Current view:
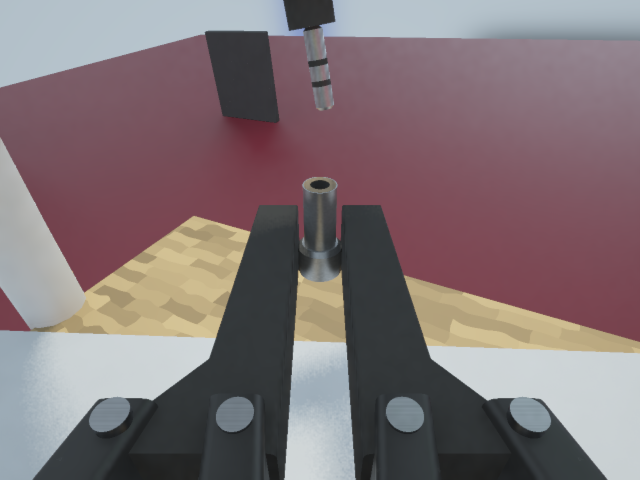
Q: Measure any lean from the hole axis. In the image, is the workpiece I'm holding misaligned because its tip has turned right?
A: Yes

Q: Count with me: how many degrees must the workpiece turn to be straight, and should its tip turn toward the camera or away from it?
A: 8 degrees, away from the camera.

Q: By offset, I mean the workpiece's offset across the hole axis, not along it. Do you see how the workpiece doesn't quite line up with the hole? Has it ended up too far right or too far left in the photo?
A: It's ended up too far right.

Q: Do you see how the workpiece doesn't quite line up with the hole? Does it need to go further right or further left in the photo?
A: It needs to go further left.

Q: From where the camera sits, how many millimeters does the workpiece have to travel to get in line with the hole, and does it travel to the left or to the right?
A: 1.0 mm, to the left
